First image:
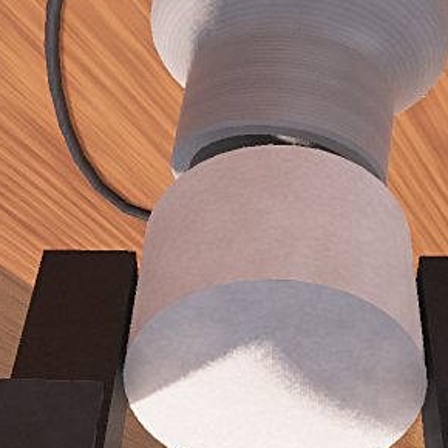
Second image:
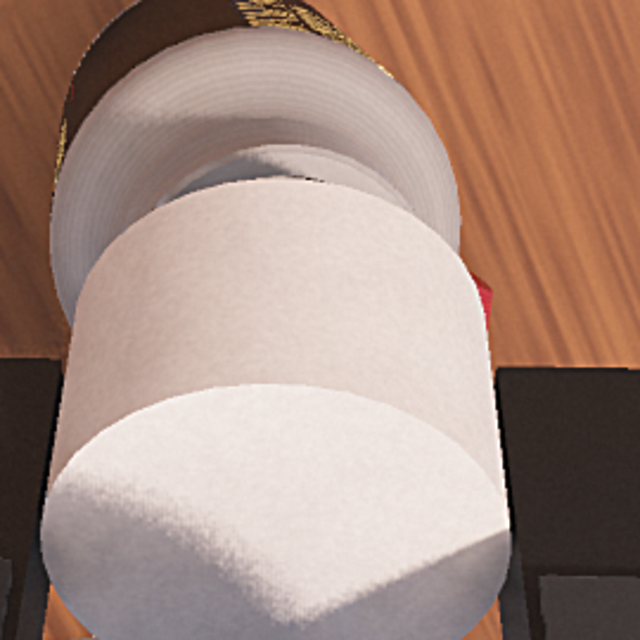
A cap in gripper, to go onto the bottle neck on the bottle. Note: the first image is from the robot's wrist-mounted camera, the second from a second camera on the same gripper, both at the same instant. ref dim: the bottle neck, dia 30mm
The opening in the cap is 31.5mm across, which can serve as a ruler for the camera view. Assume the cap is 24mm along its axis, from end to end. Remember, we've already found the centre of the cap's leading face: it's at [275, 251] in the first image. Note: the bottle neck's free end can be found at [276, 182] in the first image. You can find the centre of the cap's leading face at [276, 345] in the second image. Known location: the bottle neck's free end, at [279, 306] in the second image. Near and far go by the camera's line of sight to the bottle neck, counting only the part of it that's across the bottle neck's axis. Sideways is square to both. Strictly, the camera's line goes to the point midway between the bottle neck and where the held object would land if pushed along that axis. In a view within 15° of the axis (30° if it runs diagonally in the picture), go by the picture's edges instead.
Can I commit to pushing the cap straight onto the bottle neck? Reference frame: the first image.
No. Swing the cap's back end 5 degrees to the left and 23 degrees away from the viewer, pivoting on its leading end. Shift the cap 1.3 mm to the left. Then slide it straight on.
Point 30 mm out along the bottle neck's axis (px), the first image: [245, 386]
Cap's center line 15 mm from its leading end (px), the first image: [273, 332]
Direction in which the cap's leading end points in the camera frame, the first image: [0.09, -0.71, 0.70]
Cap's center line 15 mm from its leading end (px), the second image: [273, 468]
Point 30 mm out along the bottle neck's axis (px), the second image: [321, 421]
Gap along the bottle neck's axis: 10.7 mm
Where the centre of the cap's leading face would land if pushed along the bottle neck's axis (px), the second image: [264, 309]
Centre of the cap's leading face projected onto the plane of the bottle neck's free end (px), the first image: [286, 182]
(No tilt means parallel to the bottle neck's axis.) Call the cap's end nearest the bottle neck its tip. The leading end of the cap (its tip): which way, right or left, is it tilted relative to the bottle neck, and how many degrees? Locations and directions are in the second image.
Right, 13°
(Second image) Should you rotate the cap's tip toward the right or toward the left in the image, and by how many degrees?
Toward the left, 13°
